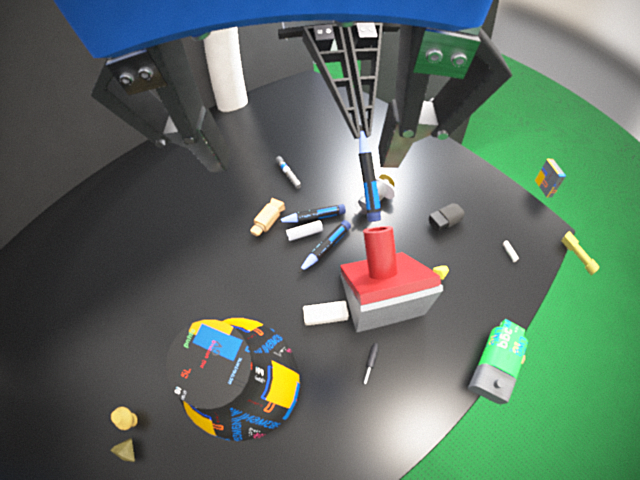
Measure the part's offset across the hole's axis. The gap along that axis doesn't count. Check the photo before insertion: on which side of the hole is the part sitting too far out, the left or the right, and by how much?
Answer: The left, 1.9 mm

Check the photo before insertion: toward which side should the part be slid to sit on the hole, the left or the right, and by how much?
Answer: The right, 1.9 mm
